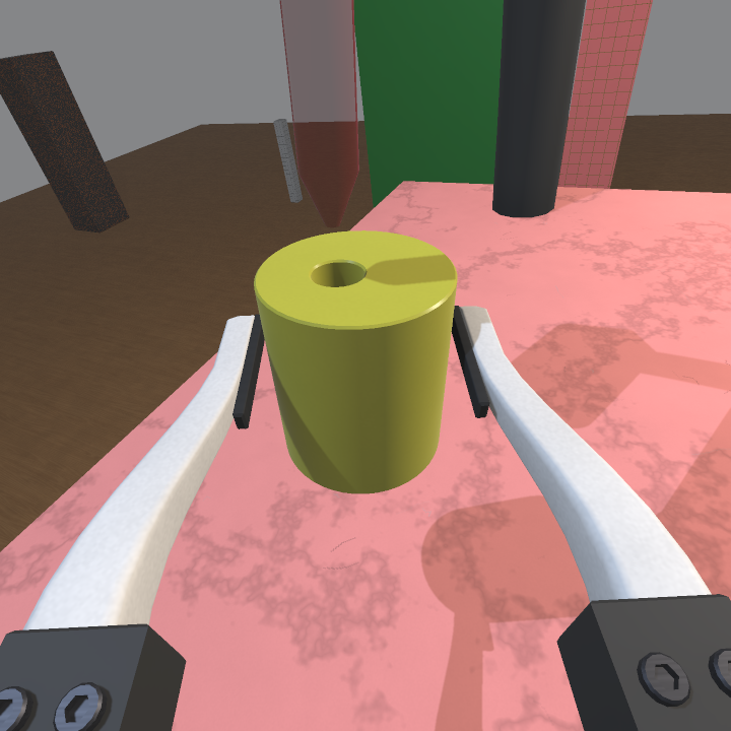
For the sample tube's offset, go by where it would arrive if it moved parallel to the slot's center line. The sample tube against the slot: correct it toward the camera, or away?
away
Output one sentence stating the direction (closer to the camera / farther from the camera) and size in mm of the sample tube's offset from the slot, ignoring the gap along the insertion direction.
The sample tube is 1.8 mm closer to the camera.
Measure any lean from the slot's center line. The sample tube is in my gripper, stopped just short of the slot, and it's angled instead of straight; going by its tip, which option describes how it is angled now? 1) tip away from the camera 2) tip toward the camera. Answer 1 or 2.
2
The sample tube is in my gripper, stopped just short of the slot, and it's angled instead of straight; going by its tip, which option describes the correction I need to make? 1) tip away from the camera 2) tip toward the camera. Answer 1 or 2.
1
